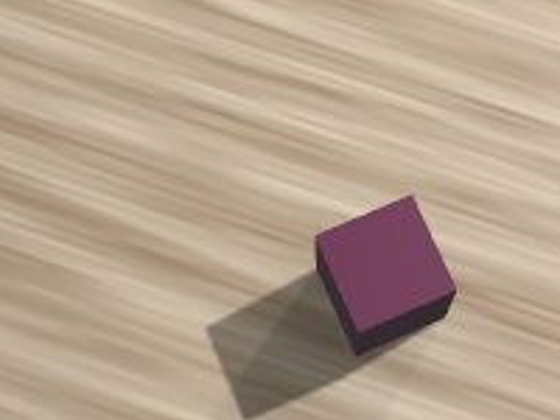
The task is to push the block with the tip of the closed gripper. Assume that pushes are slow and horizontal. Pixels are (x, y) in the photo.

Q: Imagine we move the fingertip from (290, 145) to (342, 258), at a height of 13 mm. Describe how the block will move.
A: It slides, and turns counterclockwise by about 25° (seen from above).
